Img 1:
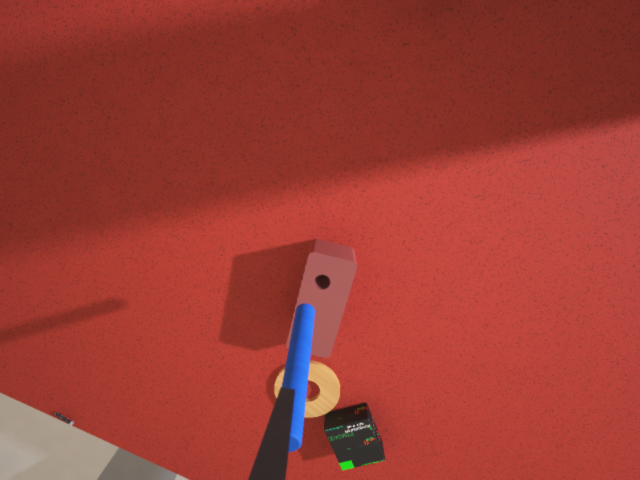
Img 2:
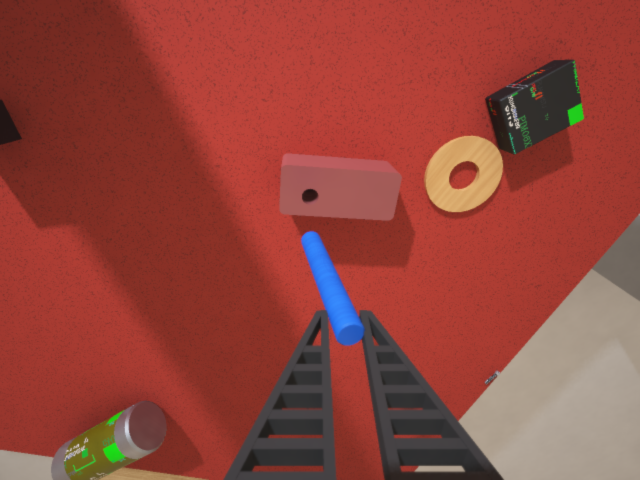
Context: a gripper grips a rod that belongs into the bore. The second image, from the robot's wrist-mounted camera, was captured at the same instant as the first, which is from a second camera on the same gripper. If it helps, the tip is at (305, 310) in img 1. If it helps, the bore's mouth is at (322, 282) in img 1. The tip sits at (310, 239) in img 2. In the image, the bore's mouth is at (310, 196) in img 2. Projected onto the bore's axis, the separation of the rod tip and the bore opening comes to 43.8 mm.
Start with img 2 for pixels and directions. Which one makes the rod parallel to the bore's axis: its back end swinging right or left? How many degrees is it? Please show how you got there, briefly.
Tip at (310, 239)
50 mm back along its center line: (333, 295)
If it were straight, that would be at (316, 297)
The difference has a component of 18.0 px right
At about 2.52 px/mm, that's 18.0 / 2.52 = 7.1 mm
Its back end leans asin(7.1 / 50) = 8° that way, so its tip points left
=> Left, 8°
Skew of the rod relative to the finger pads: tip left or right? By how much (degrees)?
Left, 11°
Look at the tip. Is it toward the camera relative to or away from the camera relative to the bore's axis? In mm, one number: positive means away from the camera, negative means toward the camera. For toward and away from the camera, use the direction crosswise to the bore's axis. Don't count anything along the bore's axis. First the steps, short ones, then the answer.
Img 2: tip at (310, 239), bore at (310, 196)
Img 1: tip at (305, 310), bore at (322, 282)
Let g be the gap along the axis, d the offset away from img 2's camera, and s the offset to the right in img 2
s ≈ -2.5 mm
In img 2 it looks 22.4 mm out along the axis: 0.35 g + 0.94 d + 0.02 s = 22.4
In img 1 it looks 15.8 mm out along the axis: 0.41 g + 0.01 d + 0.91 s = 15.8
Solving: g = 43.9 mm, d = 7.5 mm
=> 7.5
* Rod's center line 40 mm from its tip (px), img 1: (297, 368)
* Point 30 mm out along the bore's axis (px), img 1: (320, 303)
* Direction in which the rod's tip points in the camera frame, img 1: [0.06, -0.42, 0.90]
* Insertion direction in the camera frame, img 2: [-0.06, -0.46, 0.89]
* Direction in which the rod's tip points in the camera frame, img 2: [-0.20, -0.44, 0.88]
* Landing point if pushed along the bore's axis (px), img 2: (307, 208)
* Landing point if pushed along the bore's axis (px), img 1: (310, 277)
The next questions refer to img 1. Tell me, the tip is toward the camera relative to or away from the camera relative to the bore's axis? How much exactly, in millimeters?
Toward, 2.1 mm
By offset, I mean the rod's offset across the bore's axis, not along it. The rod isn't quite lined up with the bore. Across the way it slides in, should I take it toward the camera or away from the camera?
away
